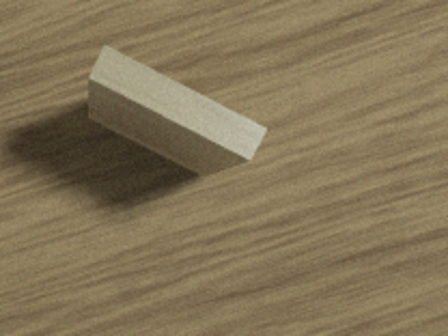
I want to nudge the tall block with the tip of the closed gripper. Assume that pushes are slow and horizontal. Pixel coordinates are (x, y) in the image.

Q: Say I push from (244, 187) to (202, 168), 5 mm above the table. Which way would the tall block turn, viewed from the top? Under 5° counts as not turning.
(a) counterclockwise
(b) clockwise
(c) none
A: c
